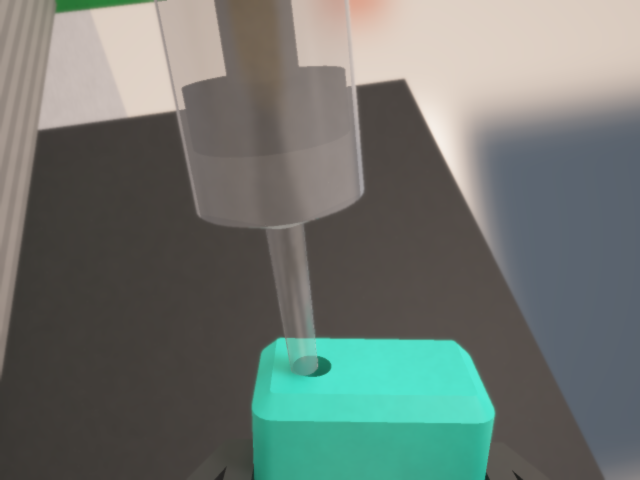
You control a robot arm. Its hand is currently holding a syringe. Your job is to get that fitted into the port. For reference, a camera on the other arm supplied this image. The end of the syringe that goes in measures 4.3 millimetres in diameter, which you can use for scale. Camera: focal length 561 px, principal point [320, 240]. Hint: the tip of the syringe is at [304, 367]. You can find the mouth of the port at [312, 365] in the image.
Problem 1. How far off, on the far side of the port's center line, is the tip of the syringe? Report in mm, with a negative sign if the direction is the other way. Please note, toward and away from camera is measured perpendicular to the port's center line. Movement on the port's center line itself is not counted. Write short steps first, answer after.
Tip at [304, 367], port at [312, 365]
Gap along the axis ≈ 0.4 mm
Pushed straight in, it lands at [304, 369]
Its miss has a component of 3.8 px nearer to the camera
Scale that way ≈ 4.51 px/mm
Offset = 3.8 / 4.51 = 0.8 mm
Answer: -0.8
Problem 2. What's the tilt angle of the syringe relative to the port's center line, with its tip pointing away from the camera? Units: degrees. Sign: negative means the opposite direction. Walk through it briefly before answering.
If it were straight, the syringe would be seen about 57° from end-on
It's seen about 55° from end-on
Its rear end leans 57 - 55 = 2° nearer to the camera, so its tip points further from the camera
Answer: +2
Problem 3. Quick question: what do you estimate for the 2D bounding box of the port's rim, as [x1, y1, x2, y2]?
[293, 355, 331, 377]
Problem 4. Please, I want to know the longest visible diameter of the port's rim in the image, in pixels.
38 px
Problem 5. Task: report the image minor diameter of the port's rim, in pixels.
22 px
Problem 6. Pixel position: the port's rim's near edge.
[312, 377]
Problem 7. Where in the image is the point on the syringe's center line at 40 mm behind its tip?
[256, 25]
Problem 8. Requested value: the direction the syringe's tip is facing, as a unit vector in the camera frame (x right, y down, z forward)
[0.11, 0.92, 0.38]
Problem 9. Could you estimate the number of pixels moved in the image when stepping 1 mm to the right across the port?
7.9
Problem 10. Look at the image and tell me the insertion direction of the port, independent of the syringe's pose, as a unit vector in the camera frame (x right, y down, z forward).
[-0.02, 0.94, 0.35]
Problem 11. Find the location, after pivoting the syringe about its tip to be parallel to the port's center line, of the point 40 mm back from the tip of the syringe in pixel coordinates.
[307, 23]
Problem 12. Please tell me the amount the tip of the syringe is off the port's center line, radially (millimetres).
1.3 mm
